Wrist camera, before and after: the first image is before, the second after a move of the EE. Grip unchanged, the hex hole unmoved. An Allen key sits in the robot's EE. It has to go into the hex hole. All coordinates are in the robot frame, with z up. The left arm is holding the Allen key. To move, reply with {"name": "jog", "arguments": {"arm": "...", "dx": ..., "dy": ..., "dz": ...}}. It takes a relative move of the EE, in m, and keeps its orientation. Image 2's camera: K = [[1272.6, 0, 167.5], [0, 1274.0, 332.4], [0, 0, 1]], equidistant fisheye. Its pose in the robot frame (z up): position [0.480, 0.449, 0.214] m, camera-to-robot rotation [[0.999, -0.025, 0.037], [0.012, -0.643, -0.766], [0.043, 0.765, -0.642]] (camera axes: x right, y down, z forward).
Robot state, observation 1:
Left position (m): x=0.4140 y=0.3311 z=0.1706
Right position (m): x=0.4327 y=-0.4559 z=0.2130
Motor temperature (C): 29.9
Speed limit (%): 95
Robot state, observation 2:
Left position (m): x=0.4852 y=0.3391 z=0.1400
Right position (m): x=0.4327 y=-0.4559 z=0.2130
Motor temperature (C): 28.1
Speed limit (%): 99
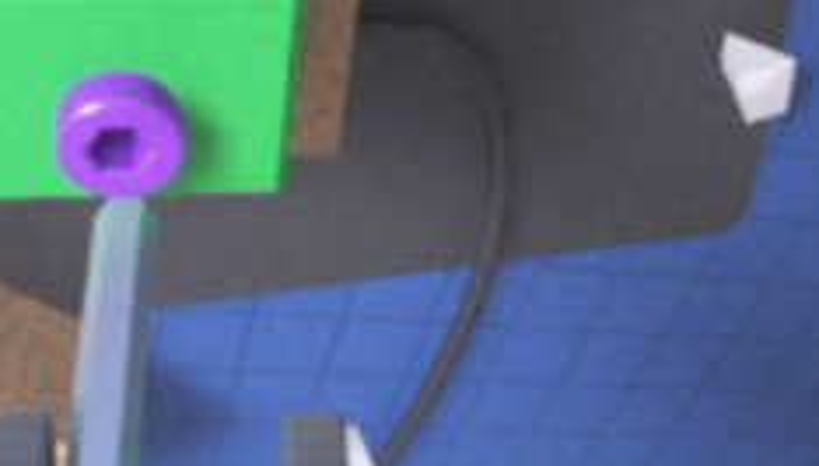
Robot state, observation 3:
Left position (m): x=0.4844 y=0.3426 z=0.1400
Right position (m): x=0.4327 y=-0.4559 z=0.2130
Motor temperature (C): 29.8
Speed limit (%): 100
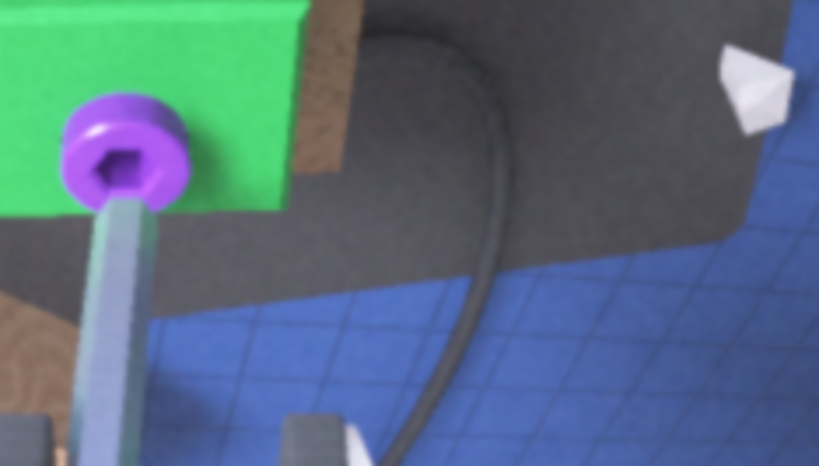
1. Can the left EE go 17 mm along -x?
{"name": "jog", "arguments": {"arm": "left", "dx": -0.0170, "dy": 0.0000, "dz": 0.0000}}
